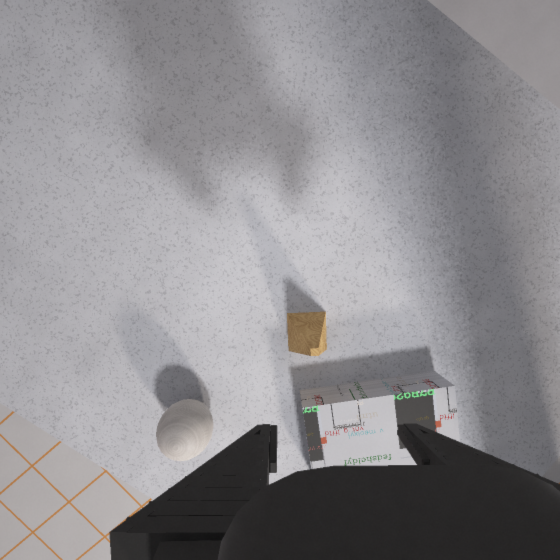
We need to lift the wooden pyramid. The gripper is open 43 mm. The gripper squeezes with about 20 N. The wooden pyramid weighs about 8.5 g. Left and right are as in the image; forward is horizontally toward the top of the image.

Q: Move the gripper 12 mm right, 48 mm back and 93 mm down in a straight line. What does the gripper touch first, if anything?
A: The box
